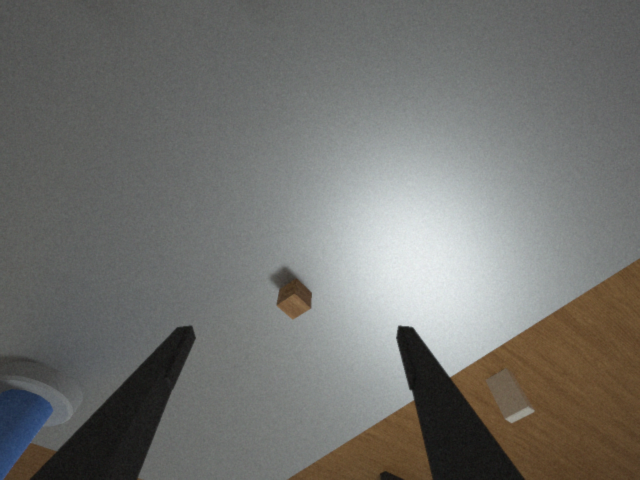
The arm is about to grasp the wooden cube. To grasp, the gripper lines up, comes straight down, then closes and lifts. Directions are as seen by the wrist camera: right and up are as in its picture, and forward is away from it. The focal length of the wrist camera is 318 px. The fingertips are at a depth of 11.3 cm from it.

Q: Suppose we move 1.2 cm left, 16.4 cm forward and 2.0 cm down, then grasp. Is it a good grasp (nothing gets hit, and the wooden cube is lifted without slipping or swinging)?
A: Yes.

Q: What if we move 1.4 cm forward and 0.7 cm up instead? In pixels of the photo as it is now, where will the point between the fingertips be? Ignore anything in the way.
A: [298, 304]

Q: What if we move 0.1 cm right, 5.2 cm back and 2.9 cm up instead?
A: [278, 259]

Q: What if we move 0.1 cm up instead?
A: [295, 329]

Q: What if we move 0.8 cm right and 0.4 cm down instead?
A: [318, 343]
